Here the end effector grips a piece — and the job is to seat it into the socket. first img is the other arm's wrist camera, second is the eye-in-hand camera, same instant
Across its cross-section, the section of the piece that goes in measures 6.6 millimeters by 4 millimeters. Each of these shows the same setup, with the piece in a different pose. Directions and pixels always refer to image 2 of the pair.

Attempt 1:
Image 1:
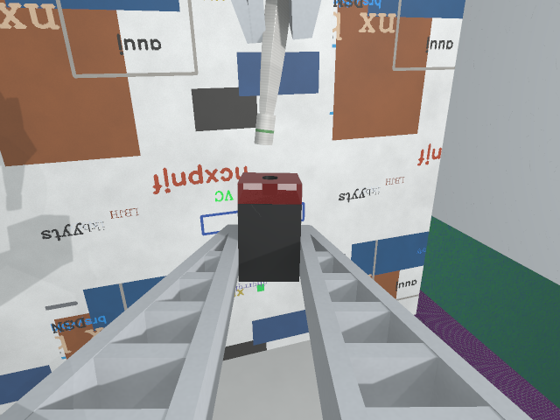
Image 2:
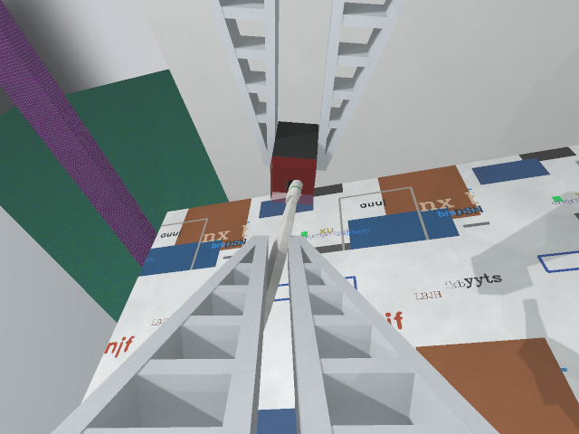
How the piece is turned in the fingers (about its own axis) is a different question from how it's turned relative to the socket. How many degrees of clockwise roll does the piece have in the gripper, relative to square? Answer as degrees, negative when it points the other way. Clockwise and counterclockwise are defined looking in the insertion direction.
22
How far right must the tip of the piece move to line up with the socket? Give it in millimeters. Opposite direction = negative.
-1.4
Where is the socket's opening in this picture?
(292, 186)
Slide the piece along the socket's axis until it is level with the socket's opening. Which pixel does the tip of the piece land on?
(298, 165)

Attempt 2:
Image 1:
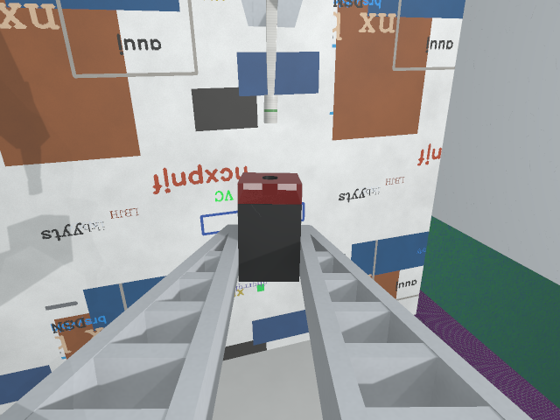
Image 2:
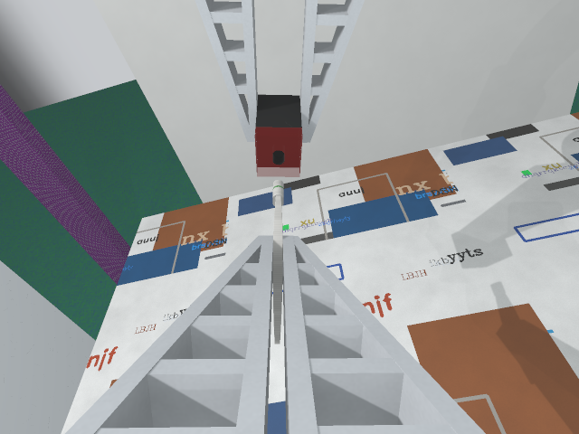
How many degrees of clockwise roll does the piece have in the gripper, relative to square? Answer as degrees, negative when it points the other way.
0
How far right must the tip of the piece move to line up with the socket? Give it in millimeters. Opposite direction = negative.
0.0
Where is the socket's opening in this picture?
(278, 157)
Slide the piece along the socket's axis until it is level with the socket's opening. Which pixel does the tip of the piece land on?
(278, 157)
